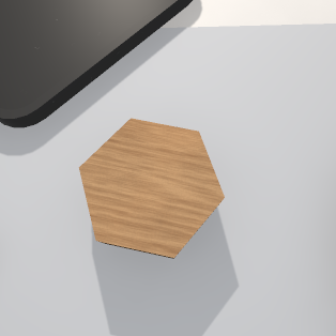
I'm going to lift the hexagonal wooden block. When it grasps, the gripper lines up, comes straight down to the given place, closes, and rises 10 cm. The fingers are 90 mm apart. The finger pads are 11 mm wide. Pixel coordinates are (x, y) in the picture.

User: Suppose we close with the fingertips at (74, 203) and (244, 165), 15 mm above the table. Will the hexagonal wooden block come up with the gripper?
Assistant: Yes.
